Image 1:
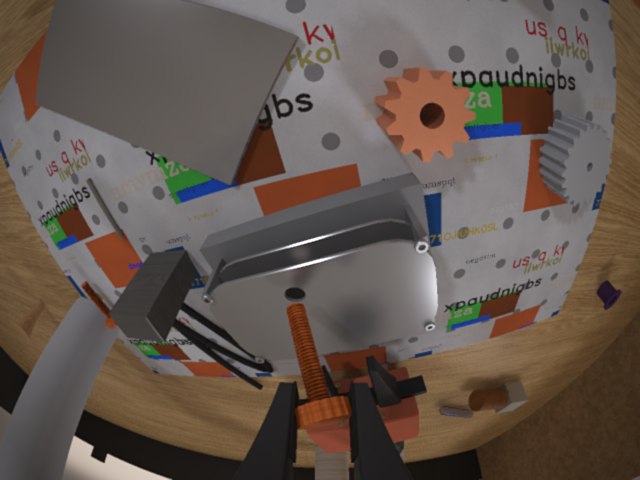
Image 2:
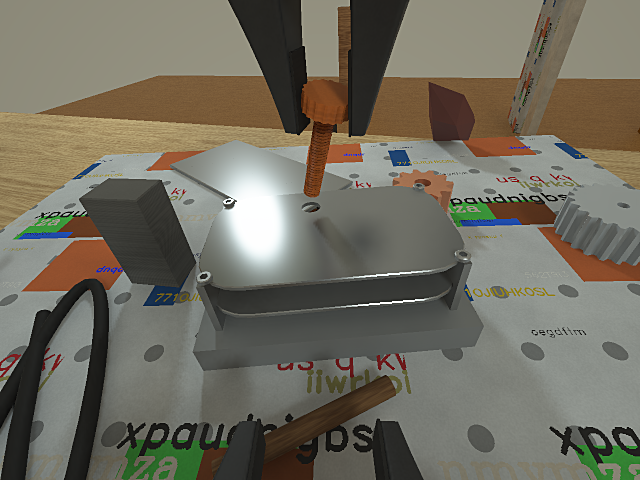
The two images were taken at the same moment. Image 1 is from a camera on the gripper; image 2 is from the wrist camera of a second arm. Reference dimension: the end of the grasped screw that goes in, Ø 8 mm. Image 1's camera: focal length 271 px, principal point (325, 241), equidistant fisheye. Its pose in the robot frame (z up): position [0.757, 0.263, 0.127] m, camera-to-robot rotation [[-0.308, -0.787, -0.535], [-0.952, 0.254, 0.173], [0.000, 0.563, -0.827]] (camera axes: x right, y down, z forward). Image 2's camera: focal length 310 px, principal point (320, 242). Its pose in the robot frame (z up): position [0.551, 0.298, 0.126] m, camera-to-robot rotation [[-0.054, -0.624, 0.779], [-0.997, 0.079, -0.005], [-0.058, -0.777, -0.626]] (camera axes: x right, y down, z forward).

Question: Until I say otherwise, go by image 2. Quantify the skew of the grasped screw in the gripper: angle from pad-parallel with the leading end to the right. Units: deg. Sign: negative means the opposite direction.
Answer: -15
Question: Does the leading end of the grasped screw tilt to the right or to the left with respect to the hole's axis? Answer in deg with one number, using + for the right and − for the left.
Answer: -11
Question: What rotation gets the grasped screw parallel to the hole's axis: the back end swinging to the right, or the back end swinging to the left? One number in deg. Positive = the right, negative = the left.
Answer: -11
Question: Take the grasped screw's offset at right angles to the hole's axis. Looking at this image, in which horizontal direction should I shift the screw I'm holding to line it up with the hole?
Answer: To the left.
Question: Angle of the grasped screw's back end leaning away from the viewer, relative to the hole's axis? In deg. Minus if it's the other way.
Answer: -14
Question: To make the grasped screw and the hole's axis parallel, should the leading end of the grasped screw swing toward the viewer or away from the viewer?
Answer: Toward
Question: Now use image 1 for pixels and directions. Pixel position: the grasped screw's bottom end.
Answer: (295, 307)
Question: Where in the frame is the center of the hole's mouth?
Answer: (295, 294)
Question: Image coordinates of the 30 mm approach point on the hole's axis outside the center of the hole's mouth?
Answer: (288, 353)
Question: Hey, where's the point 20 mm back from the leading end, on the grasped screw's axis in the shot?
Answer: (306, 351)
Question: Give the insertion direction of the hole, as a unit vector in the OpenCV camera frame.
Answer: [0.00, -0.56, 0.83]
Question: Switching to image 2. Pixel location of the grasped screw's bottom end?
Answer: (311, 192)
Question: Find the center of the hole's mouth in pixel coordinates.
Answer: (310, 207)
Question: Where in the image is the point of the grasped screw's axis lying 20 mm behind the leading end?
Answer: (317, 157)
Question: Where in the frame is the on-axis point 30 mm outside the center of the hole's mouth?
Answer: (305, 147)
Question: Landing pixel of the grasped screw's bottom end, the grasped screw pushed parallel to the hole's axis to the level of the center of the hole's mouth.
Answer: (312, 206)
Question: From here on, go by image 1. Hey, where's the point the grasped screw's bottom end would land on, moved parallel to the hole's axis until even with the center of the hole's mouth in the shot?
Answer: (296, 294)
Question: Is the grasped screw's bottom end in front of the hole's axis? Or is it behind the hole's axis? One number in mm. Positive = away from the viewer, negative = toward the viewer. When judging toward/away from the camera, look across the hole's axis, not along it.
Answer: -0.7
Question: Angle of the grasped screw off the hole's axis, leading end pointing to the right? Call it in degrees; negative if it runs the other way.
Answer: -16
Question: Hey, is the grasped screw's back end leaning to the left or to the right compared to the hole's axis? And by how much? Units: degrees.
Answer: Right, 16°
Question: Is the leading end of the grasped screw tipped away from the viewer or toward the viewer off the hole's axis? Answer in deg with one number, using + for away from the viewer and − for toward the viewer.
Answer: -7
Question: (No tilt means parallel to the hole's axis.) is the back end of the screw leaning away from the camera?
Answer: yes
